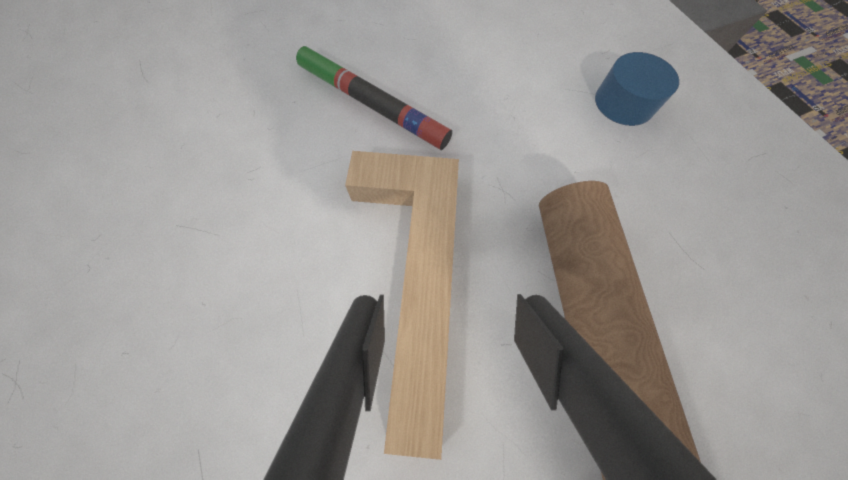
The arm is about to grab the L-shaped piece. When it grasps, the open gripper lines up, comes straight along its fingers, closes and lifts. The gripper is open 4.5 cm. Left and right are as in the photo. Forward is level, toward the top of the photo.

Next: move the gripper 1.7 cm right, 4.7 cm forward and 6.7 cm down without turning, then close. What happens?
A finger hits the L-shaped piece on the way in.

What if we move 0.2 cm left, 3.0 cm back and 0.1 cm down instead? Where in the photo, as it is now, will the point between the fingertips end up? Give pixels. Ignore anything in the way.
(446, 417)

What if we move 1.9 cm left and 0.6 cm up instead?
(392, 314)
